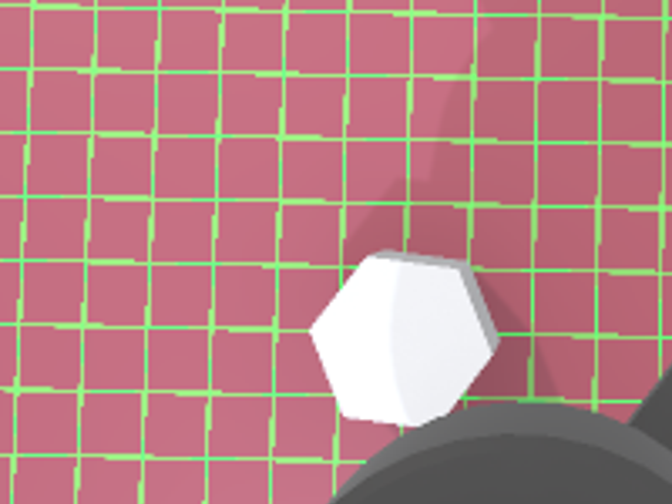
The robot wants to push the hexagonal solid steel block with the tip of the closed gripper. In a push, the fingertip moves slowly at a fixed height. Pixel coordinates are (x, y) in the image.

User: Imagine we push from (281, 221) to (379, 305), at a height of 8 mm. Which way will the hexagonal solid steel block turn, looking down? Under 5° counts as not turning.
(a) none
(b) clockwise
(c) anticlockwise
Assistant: a
